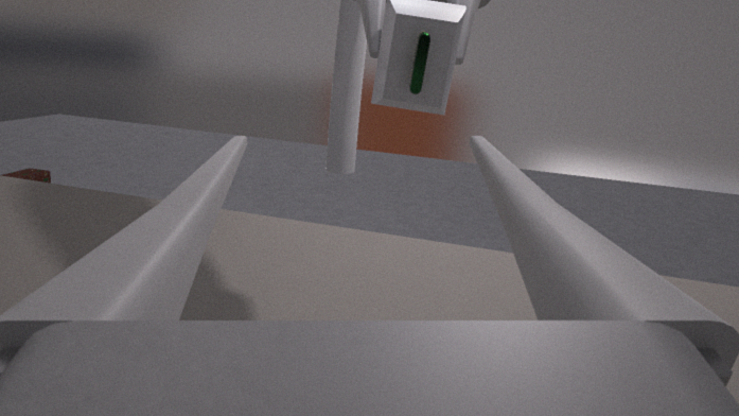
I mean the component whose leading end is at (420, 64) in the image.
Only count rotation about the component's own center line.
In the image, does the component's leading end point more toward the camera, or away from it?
toward

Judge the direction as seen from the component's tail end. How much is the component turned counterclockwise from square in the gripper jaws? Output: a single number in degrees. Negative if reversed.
4
